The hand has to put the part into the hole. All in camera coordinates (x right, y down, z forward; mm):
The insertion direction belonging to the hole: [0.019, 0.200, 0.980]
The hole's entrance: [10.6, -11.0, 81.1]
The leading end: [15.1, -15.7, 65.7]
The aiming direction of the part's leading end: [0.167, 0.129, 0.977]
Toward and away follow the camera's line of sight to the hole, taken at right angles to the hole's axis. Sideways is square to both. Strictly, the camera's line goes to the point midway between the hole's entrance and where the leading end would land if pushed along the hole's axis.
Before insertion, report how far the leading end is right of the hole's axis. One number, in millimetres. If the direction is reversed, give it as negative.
4

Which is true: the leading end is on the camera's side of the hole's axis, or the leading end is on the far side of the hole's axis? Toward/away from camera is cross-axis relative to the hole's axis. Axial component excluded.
far side

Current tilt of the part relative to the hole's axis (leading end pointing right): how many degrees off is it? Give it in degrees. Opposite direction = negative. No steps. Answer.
6

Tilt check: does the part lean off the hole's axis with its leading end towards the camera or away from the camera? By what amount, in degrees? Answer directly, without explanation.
7 degrees away
